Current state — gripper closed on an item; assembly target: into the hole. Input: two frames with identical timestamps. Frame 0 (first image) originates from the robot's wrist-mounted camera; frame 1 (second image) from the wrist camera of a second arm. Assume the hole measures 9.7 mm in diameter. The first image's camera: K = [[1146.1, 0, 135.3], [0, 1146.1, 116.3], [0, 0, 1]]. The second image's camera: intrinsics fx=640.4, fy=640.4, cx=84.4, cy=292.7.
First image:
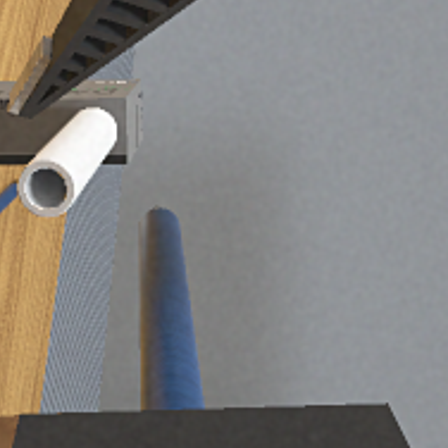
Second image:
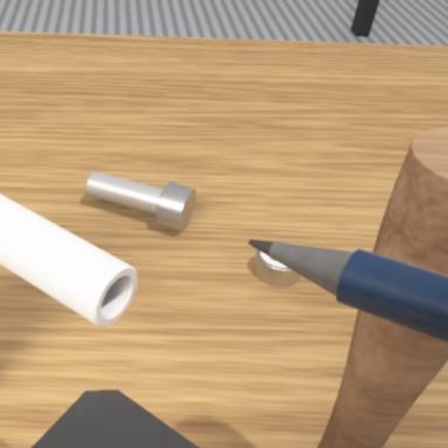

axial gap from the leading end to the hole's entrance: 26.9 mm
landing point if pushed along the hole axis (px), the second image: (115, 178)
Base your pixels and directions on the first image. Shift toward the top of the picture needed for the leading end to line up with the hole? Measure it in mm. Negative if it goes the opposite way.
-3.7
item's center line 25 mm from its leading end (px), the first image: (160, 241)
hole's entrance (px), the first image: (46, 188)
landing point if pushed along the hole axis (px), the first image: (170, 176)
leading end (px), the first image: (157, 206)
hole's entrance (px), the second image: (117, 297)
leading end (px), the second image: (249, 241)
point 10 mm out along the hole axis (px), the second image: (155, 320)
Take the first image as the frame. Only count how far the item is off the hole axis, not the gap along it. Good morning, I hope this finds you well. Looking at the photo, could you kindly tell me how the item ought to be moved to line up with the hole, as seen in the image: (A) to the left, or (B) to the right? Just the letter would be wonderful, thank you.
A
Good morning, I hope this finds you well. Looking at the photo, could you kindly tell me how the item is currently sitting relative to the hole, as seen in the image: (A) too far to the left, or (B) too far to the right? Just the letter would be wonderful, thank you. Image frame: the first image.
B
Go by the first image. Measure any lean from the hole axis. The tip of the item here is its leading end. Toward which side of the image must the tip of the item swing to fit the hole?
Right
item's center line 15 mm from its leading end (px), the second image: (344, 274)
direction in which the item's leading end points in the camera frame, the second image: [-0.74, -0.35, 0.57]
